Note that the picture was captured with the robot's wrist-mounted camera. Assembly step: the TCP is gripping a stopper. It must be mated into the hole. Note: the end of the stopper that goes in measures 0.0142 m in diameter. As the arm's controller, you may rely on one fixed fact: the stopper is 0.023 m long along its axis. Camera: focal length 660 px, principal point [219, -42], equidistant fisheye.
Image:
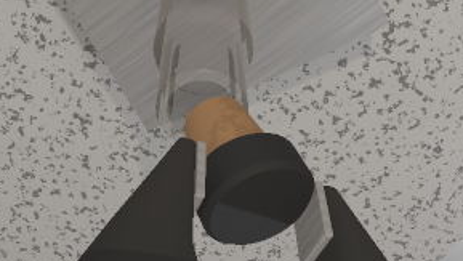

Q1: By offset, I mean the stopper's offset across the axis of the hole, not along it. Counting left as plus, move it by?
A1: 2.5 mm

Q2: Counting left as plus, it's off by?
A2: -2.5 mm

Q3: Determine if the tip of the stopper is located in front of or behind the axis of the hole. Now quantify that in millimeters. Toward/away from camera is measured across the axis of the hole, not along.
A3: In front, 5.3 mm

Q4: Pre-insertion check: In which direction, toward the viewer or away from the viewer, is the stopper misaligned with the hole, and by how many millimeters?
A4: Toward the viewer, 5.3 mm
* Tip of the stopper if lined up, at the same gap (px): [201, 144]
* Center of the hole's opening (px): [201, 111]
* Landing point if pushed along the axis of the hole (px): [214, 89]
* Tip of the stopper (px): [214, 121]
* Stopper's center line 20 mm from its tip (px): [254, 195]
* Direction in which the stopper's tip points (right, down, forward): [-0.34, -0.43, 0.84]

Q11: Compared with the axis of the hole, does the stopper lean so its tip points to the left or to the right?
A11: Left

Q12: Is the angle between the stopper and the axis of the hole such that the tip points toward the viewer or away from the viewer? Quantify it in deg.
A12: Toward, 9 degrees
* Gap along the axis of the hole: 12.3 mm
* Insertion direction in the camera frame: [-0.01, -0.31, 0.95]
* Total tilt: 21 degrees
